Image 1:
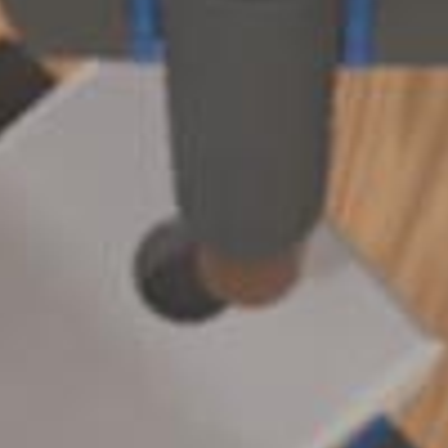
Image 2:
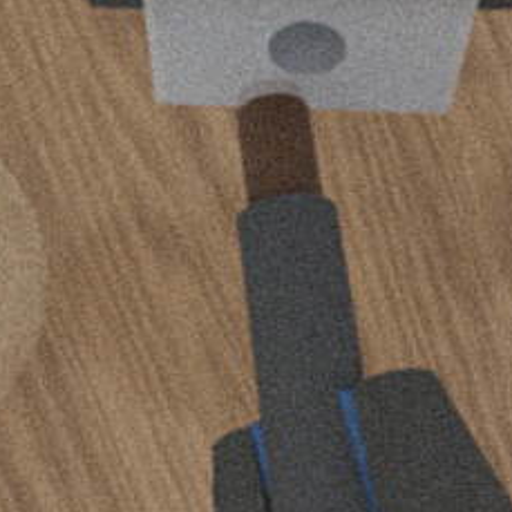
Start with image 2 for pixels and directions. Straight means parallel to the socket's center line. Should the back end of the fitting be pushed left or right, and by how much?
Left, 7.7°
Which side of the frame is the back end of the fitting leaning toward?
Right
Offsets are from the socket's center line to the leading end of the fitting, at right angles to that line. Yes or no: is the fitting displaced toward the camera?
No
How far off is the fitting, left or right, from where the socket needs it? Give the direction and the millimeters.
3 mm left
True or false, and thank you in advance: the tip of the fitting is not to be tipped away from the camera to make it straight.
False
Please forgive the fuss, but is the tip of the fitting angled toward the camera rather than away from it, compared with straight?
Yes
